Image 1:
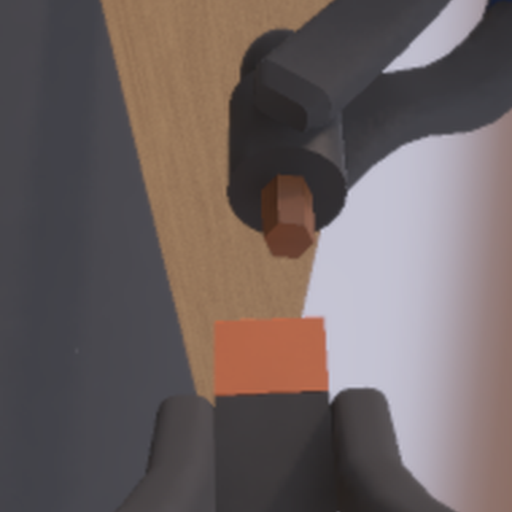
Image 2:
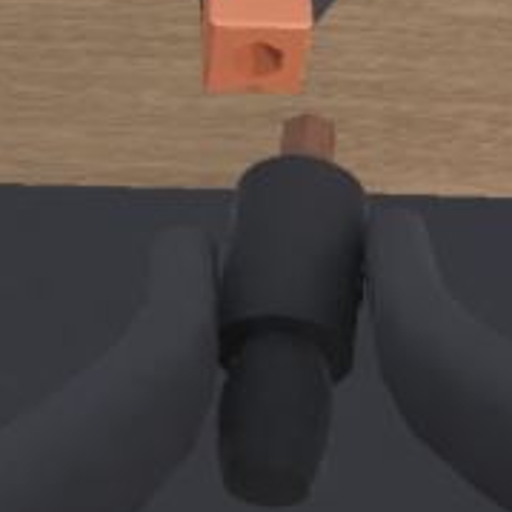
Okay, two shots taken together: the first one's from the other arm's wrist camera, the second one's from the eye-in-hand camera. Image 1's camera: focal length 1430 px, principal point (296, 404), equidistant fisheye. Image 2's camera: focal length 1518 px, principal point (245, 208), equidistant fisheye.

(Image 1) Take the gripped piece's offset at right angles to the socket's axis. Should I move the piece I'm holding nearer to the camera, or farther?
I should move it farther.
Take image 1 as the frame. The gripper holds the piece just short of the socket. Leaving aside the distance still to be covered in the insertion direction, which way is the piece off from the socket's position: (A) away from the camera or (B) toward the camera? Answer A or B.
B
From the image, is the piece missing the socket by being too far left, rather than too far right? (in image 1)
No
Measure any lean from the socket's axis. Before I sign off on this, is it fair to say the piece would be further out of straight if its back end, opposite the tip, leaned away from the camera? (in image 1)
Yes
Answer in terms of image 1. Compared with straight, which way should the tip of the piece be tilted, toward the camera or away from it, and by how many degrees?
Away from the camera, 9°
